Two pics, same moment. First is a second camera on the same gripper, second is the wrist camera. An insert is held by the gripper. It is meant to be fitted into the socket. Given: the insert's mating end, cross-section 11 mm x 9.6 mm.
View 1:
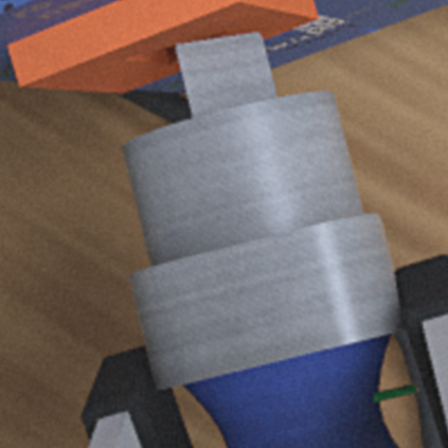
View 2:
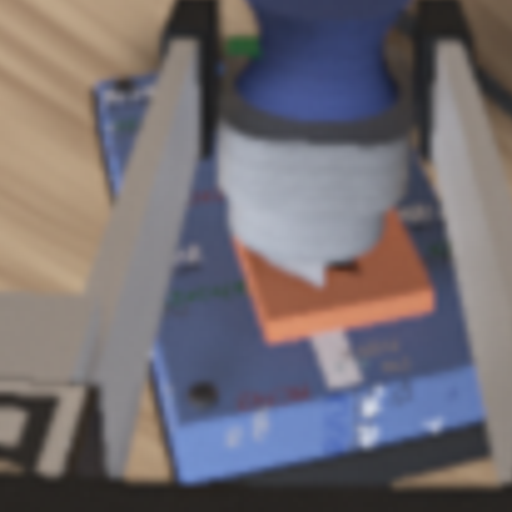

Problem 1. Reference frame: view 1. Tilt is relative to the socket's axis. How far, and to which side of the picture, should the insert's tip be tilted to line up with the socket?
3° to the left

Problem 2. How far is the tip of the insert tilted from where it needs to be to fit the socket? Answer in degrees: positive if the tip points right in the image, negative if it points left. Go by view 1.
+3°

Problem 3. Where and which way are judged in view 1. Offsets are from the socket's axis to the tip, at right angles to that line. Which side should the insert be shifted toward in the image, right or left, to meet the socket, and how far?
Left, 4.1 mm

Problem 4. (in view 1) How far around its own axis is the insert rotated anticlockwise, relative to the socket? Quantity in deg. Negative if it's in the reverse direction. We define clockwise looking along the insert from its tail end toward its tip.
-16

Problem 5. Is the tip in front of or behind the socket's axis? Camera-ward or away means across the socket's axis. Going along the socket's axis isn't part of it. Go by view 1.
In front

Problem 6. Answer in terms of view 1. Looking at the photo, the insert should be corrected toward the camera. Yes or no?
No

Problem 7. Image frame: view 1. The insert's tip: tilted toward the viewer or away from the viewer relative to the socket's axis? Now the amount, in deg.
1° away

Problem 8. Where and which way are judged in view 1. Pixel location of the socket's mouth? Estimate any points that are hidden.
(175,51)

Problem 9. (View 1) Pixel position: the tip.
(208,45)

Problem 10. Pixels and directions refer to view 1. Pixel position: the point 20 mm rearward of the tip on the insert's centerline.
(249,209)

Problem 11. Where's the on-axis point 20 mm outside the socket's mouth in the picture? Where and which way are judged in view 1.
(223,209)

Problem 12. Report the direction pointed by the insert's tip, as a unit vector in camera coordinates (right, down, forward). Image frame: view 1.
[-0.24, -0.97, 0.04]

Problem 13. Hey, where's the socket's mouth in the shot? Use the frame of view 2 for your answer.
(330,252)

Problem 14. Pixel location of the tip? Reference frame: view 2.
(303,263)

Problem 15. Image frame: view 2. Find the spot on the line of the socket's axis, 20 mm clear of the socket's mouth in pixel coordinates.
(332,164)

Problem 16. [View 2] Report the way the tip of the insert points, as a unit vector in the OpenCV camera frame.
[-0.06, 0.84, 0.54]

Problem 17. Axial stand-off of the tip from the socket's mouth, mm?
1.2 mm

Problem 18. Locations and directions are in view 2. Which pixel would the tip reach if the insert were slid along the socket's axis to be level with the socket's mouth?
(303,268)

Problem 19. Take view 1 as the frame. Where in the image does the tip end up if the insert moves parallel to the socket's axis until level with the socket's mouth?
(205,35)
